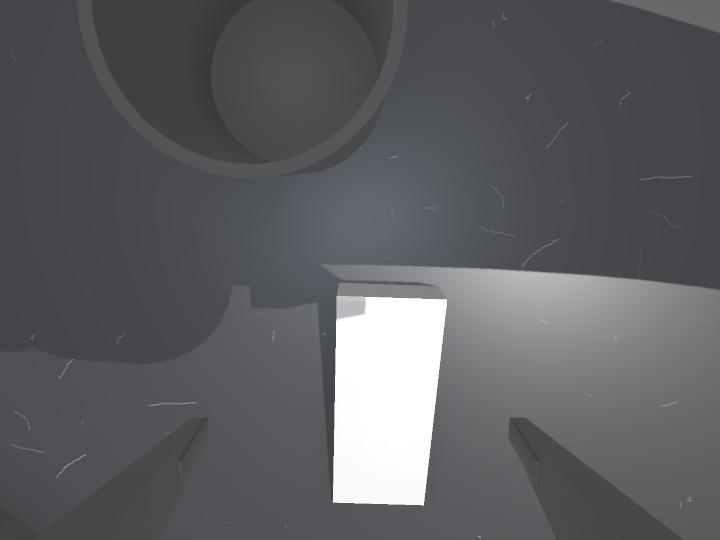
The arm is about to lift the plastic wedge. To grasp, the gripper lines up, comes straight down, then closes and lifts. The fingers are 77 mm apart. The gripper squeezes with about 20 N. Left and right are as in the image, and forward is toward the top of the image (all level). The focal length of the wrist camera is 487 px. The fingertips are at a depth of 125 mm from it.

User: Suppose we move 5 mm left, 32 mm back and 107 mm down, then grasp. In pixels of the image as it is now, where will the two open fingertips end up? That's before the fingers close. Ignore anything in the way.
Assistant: (269, 373) and (428, 373)

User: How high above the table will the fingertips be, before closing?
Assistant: 7 mm

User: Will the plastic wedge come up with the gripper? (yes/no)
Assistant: no

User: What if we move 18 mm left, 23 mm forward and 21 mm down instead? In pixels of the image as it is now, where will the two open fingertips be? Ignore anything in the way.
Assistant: (163, 318) and (429, 319)

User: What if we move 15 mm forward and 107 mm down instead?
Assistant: (276, 278) and (441, 278)
